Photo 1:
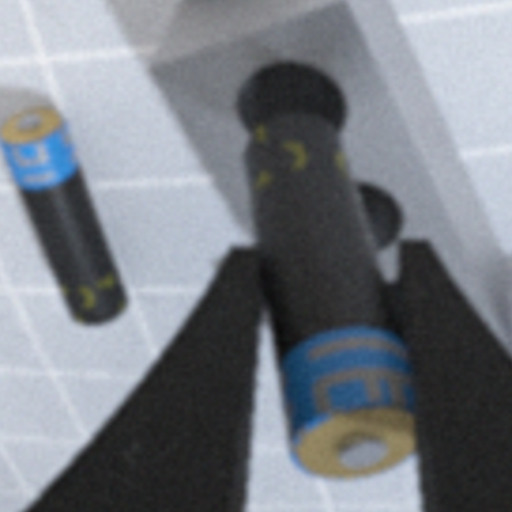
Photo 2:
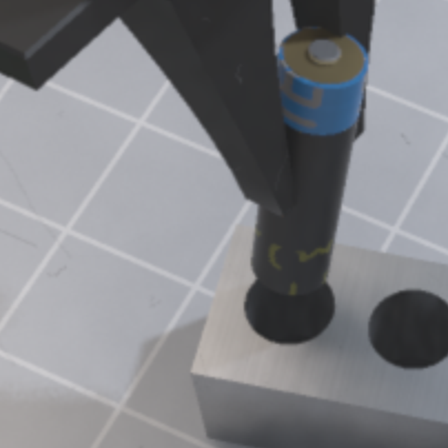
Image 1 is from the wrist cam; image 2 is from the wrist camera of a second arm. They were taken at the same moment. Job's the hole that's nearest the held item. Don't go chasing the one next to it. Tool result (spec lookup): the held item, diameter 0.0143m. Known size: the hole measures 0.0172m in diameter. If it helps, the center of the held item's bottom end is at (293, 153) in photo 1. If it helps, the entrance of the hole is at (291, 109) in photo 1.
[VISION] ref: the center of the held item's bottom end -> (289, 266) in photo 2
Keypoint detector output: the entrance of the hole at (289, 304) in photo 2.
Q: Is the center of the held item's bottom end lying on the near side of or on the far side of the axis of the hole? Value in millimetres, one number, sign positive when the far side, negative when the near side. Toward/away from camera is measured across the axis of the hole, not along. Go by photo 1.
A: -0.5
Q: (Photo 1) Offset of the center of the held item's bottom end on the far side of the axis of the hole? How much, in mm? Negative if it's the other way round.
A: -0.5
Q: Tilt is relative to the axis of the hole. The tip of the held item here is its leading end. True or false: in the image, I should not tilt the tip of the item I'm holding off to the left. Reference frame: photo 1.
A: True
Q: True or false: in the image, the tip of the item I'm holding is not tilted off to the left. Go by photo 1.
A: False
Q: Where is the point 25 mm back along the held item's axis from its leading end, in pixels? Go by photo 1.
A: (321, 277)
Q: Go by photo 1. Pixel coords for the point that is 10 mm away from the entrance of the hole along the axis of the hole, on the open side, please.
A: (283, 147)
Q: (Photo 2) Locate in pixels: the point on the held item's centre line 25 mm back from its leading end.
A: (305, 169)
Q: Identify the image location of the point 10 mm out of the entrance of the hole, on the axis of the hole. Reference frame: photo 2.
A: (286, 277)
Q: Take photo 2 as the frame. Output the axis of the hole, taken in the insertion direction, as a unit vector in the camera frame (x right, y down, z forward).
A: [-0.04, 0.43, 0.90]
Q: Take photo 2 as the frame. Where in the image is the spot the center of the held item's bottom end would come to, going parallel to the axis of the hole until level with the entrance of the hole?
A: (293, 298)
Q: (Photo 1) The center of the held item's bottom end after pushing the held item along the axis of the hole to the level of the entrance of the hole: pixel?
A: (301, 108)
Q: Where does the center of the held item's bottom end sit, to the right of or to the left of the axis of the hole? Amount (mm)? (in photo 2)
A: 0.8 mm right
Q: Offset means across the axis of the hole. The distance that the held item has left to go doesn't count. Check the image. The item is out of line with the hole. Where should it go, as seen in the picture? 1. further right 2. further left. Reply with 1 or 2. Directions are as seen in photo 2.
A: 2
